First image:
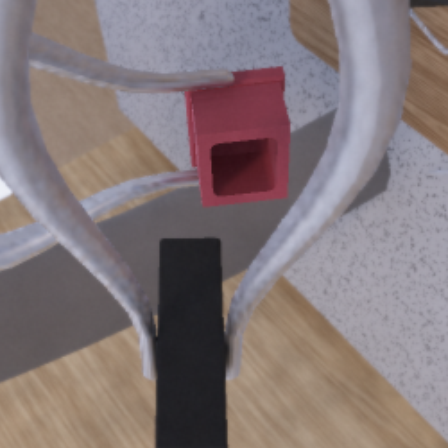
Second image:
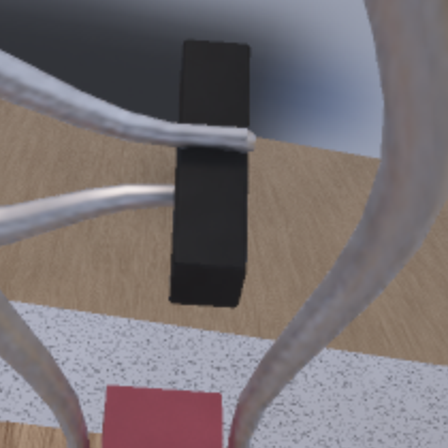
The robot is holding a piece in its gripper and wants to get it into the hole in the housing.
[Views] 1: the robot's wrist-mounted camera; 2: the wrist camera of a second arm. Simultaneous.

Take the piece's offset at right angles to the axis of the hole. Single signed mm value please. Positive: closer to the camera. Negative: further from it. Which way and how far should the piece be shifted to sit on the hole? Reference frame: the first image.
6.8
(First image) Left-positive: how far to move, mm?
-17.9 mm
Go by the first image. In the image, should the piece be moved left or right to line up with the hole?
Right
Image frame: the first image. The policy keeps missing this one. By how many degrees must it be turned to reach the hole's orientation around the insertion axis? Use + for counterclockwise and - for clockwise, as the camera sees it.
3°
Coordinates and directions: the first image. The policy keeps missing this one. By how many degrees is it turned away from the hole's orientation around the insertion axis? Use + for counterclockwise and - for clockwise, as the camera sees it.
-3°
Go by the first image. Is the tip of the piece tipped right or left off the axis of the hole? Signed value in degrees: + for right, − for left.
+5
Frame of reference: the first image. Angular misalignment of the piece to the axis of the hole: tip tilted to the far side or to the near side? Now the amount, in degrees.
Near side, 1°
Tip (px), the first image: [190, 258]
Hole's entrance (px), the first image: [244, 168]
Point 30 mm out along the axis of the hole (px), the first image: [259, 247]
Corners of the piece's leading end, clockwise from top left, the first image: [161, 238], [219, 237], [218, 276], [163, 277]
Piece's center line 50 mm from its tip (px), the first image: [191, 421]
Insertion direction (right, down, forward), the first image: [-0.10, -0.83, 0.54]
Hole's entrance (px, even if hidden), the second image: [158, 417]
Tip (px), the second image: [206, 287]
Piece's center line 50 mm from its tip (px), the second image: [212, 104]
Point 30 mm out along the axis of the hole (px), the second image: [161, 306]
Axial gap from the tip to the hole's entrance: 23.1 mm
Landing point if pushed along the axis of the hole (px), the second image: [206, 378]
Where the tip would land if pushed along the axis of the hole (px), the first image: [183, 198]
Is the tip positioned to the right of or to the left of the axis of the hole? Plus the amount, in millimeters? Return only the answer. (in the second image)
Right, 10.2 mm
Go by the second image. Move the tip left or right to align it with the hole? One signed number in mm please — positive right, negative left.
-10.2
